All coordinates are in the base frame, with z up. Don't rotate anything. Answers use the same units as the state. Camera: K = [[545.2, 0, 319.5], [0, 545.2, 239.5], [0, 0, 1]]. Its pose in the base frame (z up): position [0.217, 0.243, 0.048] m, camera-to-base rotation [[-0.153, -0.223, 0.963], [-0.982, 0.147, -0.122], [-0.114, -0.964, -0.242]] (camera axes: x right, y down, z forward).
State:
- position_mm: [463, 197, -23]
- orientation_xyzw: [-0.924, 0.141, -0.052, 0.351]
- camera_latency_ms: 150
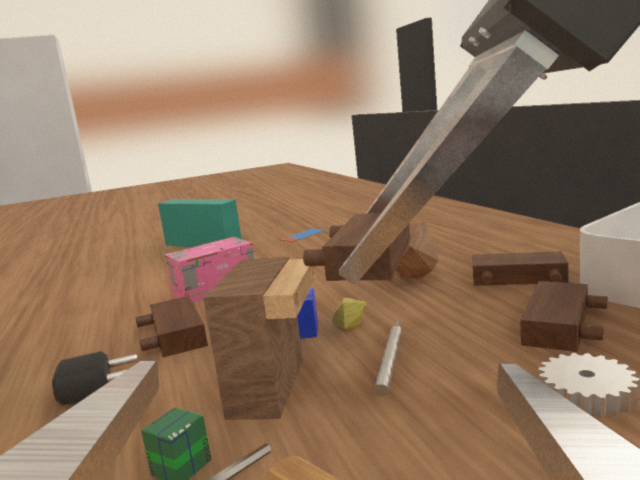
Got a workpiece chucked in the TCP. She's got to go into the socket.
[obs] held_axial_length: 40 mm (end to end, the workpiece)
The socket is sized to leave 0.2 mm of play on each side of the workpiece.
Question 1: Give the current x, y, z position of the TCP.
[463, 197, -23]
